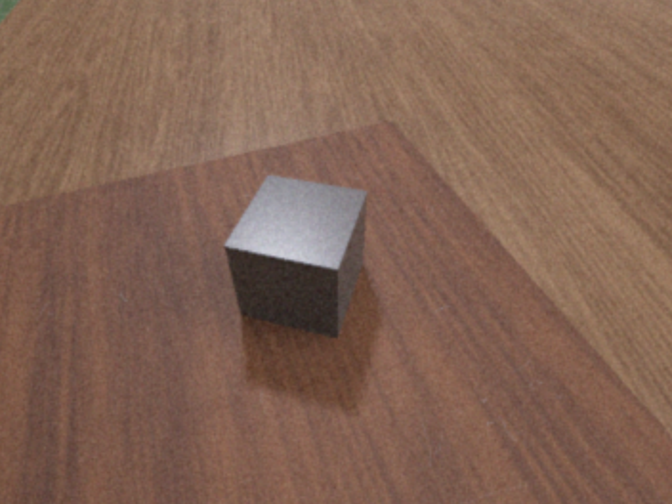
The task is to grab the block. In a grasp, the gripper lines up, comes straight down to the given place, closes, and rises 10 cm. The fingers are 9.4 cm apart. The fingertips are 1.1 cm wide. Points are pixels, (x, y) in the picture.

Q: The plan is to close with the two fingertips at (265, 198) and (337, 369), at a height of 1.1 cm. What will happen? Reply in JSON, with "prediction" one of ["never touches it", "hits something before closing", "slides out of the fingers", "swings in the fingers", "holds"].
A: {"prediction": "holds"}
